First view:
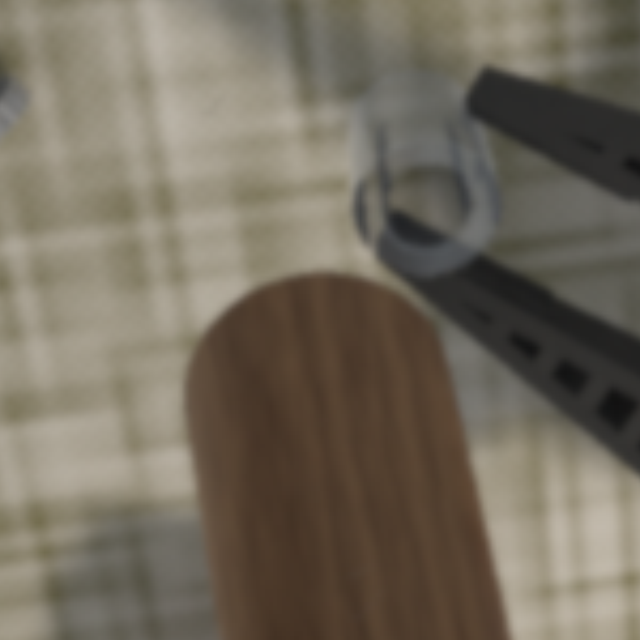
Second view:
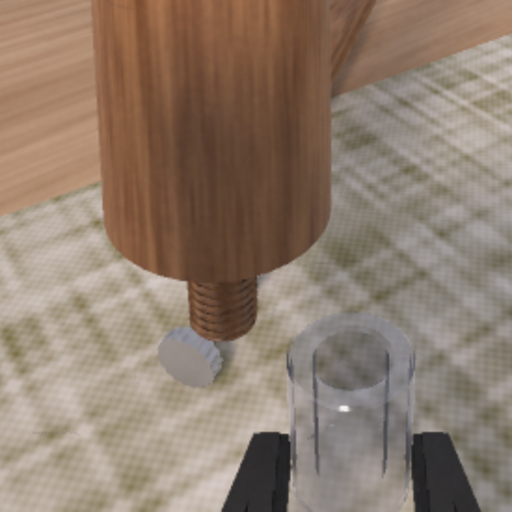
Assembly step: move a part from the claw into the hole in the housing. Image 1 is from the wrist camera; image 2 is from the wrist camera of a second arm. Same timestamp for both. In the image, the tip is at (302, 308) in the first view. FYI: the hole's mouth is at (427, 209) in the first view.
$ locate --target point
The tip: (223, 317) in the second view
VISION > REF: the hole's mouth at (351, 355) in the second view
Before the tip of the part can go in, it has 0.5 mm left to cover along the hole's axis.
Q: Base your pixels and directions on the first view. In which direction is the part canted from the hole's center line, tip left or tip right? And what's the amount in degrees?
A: left, 5°
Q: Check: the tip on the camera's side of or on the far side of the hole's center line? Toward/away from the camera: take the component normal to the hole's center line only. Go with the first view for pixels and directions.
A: far side
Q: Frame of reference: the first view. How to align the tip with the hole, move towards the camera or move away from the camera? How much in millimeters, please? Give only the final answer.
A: towards, 11.7 mm
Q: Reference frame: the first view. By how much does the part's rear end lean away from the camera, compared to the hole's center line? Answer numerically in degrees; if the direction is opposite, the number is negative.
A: -1
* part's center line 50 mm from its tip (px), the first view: (346, 538)
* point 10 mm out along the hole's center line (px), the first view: (433, 244)
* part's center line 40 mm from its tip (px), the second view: (215, 79)
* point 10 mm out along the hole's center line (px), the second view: (351, 299)
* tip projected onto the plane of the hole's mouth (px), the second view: (224, 320)
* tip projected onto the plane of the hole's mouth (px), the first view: (302, 306)
